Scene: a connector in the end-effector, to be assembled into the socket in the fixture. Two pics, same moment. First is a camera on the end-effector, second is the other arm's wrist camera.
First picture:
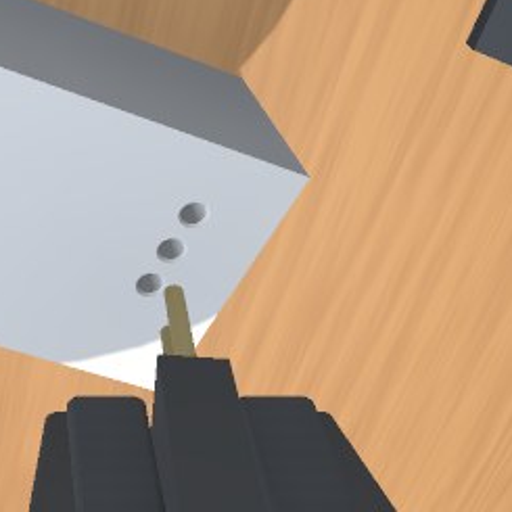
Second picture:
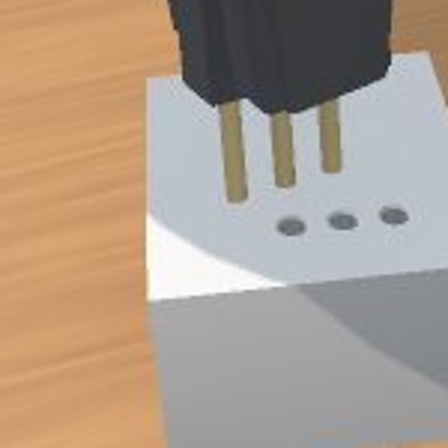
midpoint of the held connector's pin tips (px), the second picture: (285, 183)

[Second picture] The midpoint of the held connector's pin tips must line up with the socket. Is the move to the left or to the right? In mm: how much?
right, 5.5 mm

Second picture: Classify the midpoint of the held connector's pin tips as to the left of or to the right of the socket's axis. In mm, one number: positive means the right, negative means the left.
-5.5
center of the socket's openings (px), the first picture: (171, 250)
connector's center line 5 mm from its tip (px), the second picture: (281, 136)
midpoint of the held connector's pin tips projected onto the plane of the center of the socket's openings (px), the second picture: (288, 232)
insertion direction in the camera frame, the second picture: [0.03, 0.87, 0.49]
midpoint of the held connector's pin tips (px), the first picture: (169, 332)
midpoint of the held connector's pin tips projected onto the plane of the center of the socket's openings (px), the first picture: (157, 291)

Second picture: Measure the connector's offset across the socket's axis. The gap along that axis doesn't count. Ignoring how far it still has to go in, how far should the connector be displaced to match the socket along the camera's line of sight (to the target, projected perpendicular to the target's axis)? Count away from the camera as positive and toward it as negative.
+1.5 mm

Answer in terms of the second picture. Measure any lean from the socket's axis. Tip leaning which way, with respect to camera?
Toward the camera.
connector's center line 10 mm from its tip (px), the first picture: (183, 413)
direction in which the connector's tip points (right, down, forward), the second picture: [0.05, 0.93, 0.37]
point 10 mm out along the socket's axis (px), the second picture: (340, 134)

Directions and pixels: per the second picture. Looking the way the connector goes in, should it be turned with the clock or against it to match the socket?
With it

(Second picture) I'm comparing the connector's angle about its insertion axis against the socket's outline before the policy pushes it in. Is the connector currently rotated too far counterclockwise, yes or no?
Yes.
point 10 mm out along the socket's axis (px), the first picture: (196, 322)
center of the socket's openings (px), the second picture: (344, 220)
